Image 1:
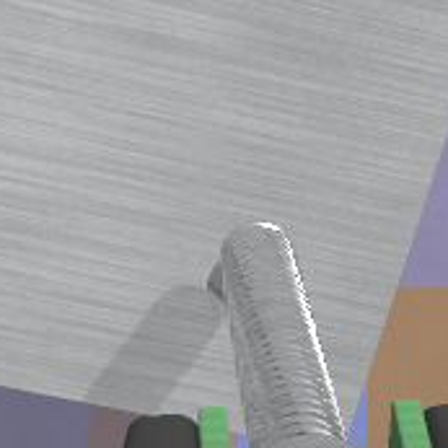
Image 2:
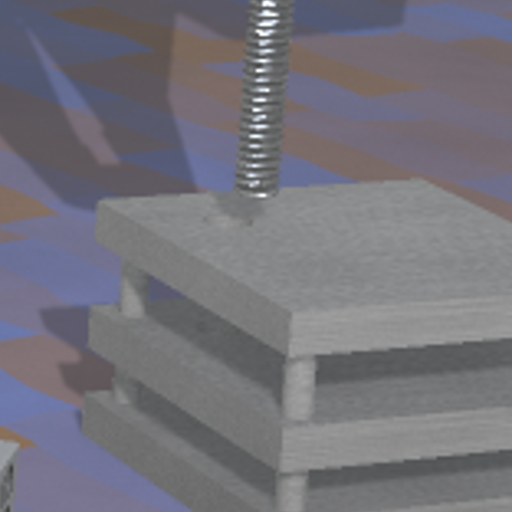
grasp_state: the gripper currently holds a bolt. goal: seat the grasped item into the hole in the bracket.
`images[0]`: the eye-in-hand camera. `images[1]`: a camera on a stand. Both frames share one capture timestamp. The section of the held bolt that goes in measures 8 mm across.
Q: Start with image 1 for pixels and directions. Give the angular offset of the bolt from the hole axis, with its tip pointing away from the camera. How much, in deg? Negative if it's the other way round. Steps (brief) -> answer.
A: If it were straight, the bolt would be seen about 24° from end-on
It's seen about 23° from end-on
Its back end leans 24 - 23 = 1° toward the camera, so its tip points away from the camera
So: +1

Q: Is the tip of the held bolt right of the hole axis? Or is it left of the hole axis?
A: Right

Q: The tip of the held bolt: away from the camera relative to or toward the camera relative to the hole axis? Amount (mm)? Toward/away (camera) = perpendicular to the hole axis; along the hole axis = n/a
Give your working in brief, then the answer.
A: Image 1: tip at (257, 254), hole at (247, 288)
Image 2: tip at (256, 192), hole at (227, 221)
Let g be the gap along the axis, d the offset away from image 1's camera, and s the offset to the right in image 1
s ≈ 1.6 mm
In image 1 it looks -3.2 mm out along the axis: 0.43 g + 0.9 d - 0.01 s = -3.2
In image 2 it looks 5.1 mm out along the axis: 0.97 g + 0.15 d - 0.21 s = 5.1
Solving: g = 6.6 mm, d = -6.7 mm
So: 6.7 mm toward
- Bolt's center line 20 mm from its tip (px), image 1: (275, 340)
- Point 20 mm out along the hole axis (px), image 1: (262, 375)
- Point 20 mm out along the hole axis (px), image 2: (236, 105)
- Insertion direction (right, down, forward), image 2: [-0.07, 0.99, 0.11]
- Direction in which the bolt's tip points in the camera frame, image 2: [-0.08, 0.99, 0.12]
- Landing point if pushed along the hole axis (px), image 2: (253, 231)
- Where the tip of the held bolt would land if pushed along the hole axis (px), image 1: (252, 229)

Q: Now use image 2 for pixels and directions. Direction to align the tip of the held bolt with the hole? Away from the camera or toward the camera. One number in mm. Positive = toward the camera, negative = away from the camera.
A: -5.2
